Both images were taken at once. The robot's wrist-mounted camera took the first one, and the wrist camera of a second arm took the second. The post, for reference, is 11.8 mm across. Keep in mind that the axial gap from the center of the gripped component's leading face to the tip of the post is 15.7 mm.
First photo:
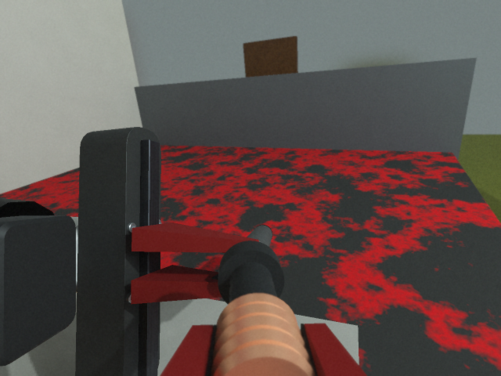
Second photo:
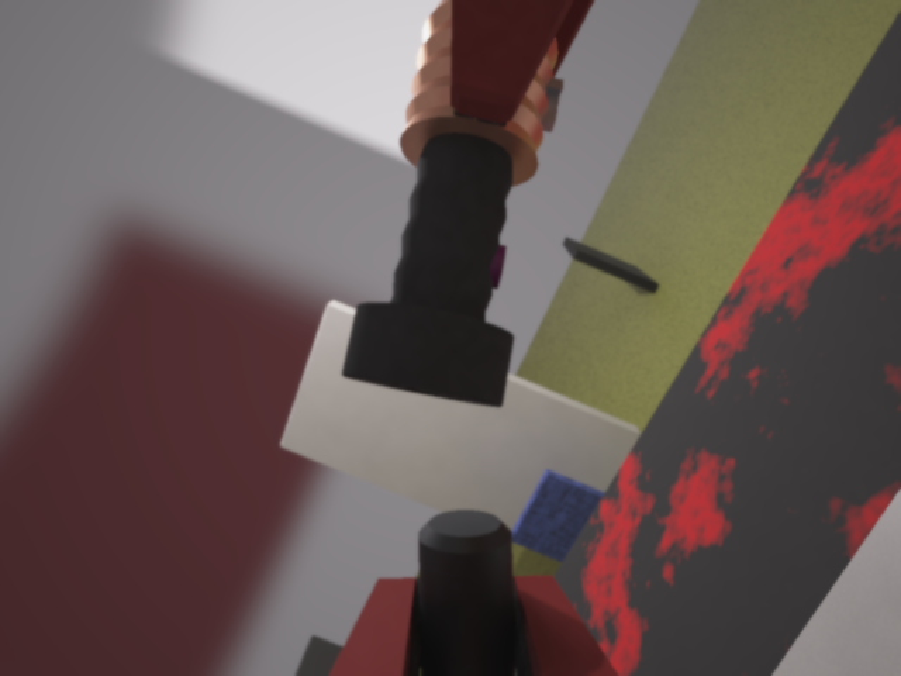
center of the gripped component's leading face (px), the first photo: (249, 269)
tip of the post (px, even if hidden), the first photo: (240, 272)
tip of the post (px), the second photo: (464, 522)
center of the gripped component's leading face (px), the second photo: (421, 392)
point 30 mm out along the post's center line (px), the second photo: (459, 282)
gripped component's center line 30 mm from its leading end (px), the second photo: (462, 186)
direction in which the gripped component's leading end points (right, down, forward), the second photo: [-0.19, 0.97, -0.14]
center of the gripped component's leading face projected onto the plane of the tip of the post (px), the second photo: (424, 507)
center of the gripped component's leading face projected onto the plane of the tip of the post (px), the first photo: (254, 260)
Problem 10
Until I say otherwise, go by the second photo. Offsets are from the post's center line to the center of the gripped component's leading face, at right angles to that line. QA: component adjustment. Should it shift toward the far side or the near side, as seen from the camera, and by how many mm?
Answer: Near side, 5.7 mm
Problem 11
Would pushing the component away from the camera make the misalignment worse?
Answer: Yes
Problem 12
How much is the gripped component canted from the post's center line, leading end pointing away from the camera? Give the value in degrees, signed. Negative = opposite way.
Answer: -9
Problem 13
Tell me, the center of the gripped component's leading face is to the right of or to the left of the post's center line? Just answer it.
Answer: left
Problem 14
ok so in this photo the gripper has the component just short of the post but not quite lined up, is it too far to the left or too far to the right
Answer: too far to the left
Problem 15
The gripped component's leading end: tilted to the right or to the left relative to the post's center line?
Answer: left
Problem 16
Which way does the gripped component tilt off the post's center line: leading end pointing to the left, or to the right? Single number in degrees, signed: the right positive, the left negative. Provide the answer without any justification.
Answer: -12
